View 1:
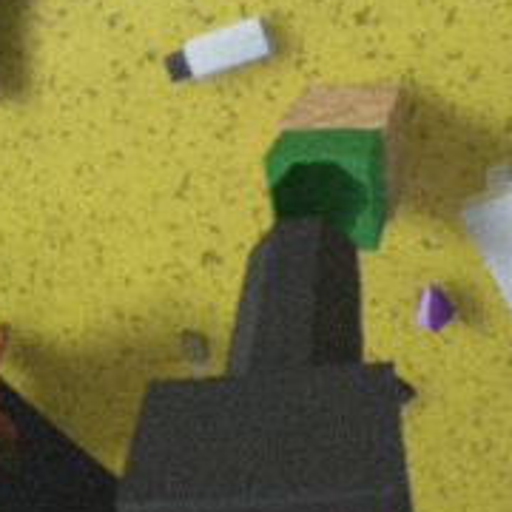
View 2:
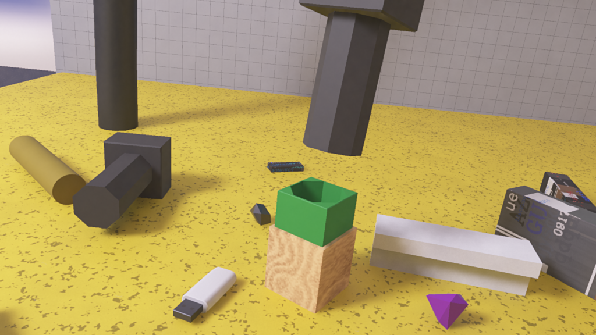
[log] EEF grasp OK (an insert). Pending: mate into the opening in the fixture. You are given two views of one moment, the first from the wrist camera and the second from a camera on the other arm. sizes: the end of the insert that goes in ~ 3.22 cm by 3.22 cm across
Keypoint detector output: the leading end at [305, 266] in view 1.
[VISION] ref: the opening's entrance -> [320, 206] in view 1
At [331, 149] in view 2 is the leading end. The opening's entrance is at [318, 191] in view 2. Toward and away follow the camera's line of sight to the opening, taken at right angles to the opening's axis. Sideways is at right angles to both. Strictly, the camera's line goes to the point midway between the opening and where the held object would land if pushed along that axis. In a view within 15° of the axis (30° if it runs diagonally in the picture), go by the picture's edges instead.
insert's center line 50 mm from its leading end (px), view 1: [295, 381]
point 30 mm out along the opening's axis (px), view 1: [298, 257]
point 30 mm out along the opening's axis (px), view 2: [324, 143]
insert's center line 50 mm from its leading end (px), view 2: [350, 61]
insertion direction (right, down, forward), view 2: [-0.10, 0.94, 0.34]
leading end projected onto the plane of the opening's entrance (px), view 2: [326, 193]
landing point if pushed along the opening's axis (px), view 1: [325, 219]
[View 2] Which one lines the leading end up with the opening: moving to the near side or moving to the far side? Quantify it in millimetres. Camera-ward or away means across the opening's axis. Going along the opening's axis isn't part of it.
far side, 1.6 mm
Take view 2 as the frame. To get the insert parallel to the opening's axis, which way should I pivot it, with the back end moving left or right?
left
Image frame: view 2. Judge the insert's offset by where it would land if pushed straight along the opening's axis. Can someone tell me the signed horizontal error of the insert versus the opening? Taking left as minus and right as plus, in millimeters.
+4.6 mm
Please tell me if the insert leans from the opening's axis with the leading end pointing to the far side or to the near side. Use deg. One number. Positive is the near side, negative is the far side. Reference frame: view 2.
9
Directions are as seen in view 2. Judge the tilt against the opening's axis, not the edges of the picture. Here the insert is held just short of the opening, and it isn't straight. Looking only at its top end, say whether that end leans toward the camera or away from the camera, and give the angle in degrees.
Away from the camera, 9°
